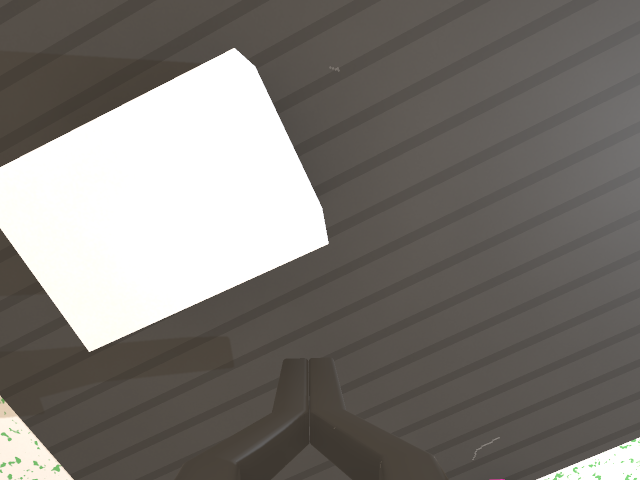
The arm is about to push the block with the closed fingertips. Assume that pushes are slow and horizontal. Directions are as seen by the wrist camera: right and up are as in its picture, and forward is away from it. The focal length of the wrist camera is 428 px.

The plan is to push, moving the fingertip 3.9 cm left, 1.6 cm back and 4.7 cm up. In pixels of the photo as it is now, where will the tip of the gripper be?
(170, 227)

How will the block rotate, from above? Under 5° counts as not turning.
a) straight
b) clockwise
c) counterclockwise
b

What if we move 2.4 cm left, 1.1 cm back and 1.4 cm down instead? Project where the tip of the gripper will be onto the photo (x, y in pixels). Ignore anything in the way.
(226, 432)

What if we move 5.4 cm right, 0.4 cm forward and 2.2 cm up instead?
(471, 305)
